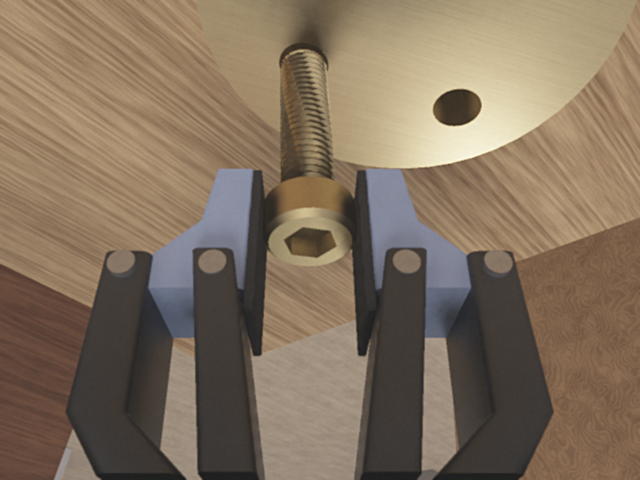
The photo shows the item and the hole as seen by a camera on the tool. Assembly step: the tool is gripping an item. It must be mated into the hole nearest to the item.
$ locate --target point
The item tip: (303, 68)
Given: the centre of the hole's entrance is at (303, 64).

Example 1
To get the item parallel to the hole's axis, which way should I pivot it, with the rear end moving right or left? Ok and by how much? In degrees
8° left
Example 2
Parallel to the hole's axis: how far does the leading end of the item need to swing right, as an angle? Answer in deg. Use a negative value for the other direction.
8
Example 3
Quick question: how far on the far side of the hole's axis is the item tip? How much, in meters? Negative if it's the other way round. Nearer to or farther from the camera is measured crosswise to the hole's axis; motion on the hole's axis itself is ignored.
0.0003
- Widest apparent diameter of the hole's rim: 50 px
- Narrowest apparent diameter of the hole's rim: 42 px
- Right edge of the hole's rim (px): (328, 69)
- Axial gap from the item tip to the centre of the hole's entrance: 0.0009 m
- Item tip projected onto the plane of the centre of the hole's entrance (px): (303, 66)
